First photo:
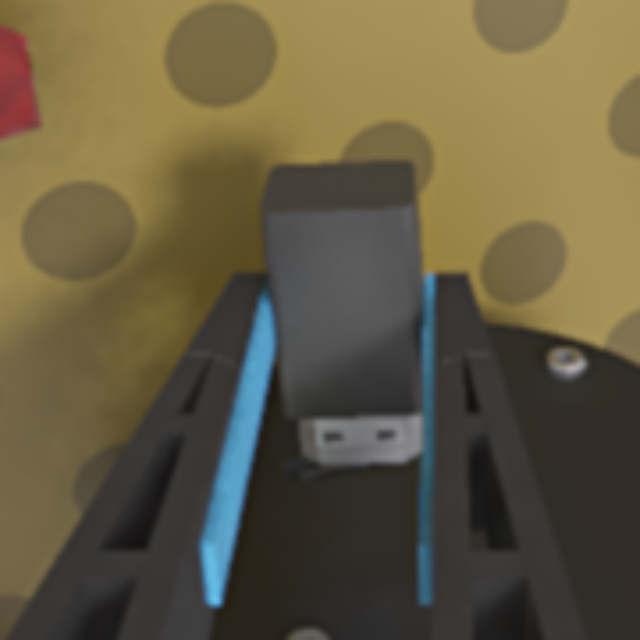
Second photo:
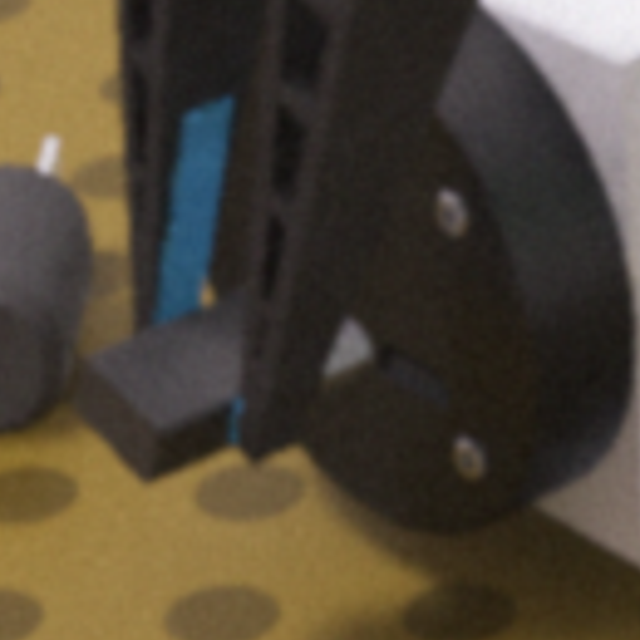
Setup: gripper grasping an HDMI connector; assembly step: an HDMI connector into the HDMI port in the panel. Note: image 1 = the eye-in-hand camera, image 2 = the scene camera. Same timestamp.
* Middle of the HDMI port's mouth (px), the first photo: [341, 460]
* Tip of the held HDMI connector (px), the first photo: [363, 451]
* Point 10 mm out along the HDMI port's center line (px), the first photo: [337, 397]
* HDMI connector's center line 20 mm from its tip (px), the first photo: [350, 311]
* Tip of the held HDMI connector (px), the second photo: [338, 322]
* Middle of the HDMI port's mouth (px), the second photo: [412, 374]
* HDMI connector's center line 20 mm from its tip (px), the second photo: [217, 376]
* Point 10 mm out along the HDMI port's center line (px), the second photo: [352, 402]
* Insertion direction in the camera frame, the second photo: [0.74, -0.37, 0.56]
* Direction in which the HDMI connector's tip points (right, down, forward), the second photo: [0.71, -0.36, 0.60]
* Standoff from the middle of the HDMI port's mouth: 11.5 mm
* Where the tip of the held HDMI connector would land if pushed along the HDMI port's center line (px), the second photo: [408, 291]
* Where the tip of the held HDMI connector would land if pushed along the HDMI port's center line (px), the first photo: [367, 527]
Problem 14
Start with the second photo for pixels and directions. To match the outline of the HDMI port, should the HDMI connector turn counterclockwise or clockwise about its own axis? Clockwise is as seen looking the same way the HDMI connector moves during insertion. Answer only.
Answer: Counterclockwise
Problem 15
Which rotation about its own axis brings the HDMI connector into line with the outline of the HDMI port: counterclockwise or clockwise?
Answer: Counterclockwise
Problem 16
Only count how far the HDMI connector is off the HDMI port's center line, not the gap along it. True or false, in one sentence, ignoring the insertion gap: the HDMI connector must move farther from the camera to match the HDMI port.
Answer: True, it must move farther from the camera.
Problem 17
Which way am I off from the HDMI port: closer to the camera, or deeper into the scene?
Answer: Closer to the camera.
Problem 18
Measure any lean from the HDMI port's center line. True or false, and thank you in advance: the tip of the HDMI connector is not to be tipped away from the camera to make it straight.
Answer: True
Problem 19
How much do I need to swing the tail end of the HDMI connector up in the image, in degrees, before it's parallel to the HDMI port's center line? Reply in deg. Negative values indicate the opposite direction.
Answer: 0
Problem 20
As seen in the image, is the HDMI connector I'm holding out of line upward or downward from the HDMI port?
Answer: upward
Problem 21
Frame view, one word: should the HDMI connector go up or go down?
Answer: down
